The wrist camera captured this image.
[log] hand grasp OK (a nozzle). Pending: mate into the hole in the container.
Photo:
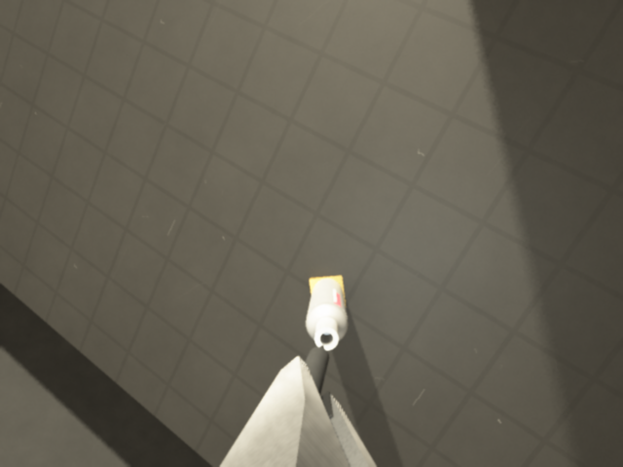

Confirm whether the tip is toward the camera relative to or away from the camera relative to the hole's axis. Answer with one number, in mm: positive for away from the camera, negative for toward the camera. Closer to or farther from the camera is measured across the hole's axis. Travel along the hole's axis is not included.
0
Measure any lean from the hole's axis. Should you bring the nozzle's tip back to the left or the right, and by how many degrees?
The left, 4°
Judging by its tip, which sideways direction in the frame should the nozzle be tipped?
Left
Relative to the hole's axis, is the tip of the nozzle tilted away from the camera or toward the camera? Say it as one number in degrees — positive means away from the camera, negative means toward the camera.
4
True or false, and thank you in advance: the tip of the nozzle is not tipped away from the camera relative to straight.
False
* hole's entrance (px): [326, 338]
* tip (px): [322, 346]
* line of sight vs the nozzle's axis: 14°
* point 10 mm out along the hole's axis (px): [326, 345]
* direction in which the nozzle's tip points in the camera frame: [0.10, 0.03, 0.99]
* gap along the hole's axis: 11 mm
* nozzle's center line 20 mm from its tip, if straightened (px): [321, 362]
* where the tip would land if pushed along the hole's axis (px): [323, 338]
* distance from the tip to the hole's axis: 2 mm
